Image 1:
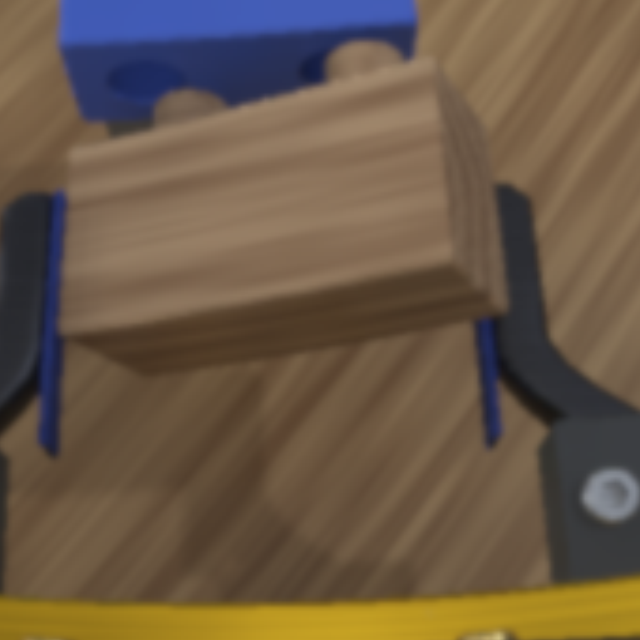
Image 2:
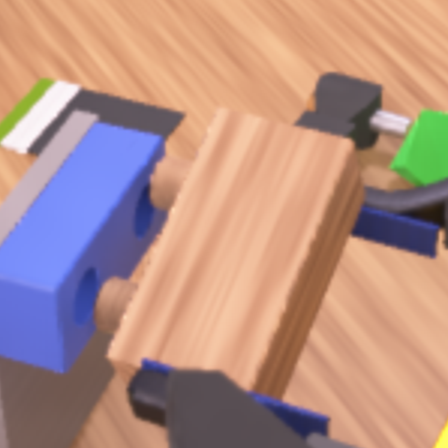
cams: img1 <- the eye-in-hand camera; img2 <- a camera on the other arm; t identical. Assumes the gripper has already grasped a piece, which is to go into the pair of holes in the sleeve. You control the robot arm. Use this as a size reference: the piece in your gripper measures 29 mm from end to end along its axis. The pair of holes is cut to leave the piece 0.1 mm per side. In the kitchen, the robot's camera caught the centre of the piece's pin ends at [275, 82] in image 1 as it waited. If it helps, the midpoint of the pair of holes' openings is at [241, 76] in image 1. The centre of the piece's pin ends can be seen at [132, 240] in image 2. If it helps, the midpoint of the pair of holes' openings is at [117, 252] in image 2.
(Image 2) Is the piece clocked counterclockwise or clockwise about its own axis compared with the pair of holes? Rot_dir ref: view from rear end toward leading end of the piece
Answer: Counterclockwise
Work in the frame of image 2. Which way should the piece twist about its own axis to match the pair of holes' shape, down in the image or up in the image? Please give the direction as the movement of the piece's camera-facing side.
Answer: Up
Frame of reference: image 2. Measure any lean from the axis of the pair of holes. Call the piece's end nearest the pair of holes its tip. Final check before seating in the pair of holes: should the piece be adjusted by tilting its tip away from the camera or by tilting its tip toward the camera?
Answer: It should be adjusted by tilting its tip 2° toward the camera.
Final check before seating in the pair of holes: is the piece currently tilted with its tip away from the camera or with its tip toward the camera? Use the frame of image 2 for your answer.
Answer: It is tilted with its tip 2° away from the camera.
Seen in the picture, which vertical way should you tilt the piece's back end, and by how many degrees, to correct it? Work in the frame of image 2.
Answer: Up, 2°
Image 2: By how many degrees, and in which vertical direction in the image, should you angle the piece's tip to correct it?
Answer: 2° down
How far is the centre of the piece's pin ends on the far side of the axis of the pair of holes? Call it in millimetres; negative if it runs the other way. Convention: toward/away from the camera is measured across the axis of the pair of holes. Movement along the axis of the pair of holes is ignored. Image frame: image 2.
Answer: +2.9
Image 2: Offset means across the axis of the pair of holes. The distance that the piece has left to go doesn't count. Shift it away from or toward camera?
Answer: Toward
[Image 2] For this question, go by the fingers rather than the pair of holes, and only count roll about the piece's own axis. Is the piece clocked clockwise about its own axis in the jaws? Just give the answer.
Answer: No
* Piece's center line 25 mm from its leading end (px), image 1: [278, 290]
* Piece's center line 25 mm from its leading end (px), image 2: [282, 284]
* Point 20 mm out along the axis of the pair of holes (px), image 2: [240, 282]
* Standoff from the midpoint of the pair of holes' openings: 0.9 mm
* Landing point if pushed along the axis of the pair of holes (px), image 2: [126, 239]
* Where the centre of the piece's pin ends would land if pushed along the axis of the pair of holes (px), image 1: [274, 75]
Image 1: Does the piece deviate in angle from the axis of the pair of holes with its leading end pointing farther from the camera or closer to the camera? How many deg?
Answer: 0 deg
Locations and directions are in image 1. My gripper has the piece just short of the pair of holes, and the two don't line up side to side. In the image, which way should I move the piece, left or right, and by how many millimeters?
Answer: Left, 3.7 mm
